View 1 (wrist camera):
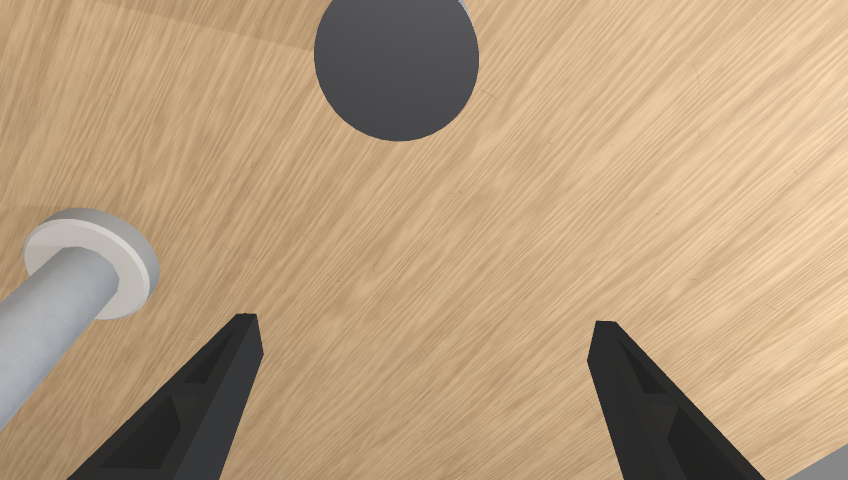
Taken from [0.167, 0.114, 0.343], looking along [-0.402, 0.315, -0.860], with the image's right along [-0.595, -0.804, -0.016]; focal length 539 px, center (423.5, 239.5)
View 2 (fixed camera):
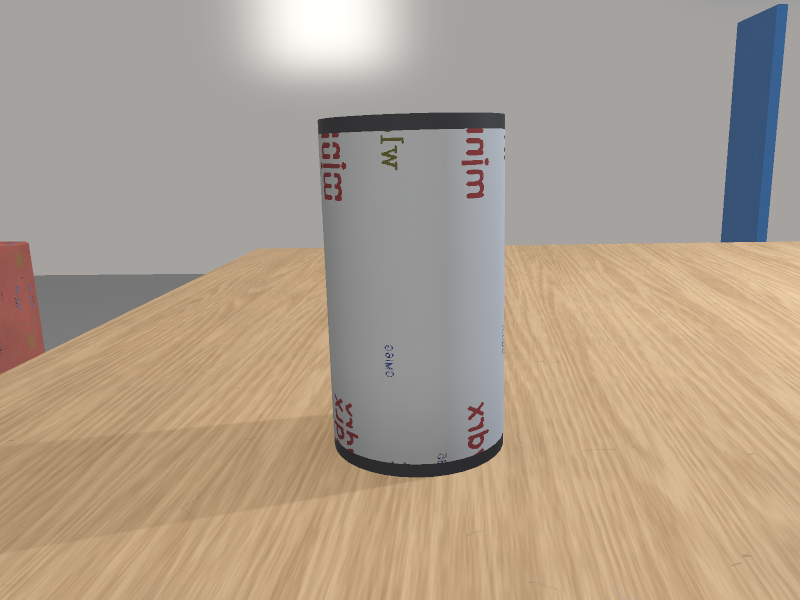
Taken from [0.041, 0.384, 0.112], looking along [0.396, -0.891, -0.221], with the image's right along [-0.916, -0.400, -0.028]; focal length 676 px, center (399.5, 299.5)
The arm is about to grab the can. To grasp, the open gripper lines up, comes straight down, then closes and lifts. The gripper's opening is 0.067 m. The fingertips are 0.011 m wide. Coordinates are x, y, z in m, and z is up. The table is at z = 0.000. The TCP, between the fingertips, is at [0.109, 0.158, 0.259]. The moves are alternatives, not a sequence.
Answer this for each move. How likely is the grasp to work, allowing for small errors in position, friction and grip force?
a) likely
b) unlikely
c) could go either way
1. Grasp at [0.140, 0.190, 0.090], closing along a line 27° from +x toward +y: b
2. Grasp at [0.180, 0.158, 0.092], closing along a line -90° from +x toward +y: b
